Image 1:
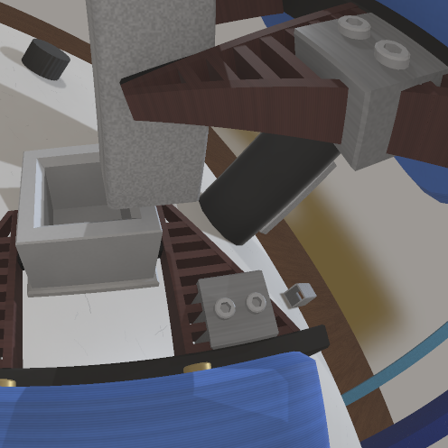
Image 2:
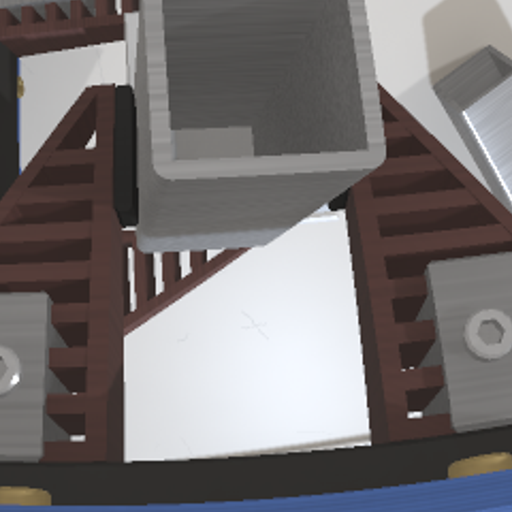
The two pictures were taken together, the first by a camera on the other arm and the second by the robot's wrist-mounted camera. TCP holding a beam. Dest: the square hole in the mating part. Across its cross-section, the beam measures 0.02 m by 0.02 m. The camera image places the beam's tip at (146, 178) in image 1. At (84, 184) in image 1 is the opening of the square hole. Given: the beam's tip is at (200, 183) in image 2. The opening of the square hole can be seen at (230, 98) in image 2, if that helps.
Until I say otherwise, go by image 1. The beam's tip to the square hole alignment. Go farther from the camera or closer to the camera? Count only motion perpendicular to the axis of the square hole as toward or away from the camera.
farther
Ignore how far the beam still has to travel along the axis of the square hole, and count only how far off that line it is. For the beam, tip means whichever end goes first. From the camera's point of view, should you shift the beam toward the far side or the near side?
The far side
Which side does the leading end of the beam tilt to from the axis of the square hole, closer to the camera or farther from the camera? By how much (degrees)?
9 degrees closer
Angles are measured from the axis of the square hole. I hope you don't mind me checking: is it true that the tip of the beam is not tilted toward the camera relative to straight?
No
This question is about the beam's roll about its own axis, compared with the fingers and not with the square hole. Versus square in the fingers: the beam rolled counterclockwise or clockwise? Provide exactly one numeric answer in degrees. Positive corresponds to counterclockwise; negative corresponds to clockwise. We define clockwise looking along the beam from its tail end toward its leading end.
0
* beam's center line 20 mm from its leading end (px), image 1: (147, 96)
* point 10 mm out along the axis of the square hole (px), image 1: (81, 154)
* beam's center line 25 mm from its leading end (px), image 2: (221, 142)
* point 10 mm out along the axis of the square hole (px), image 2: (229, 79)
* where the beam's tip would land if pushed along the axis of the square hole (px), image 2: (202, 190)
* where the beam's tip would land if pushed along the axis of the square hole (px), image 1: (145, 195)
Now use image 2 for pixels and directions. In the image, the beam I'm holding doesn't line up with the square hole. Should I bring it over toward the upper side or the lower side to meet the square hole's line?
upper
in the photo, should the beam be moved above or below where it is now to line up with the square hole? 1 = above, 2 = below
1
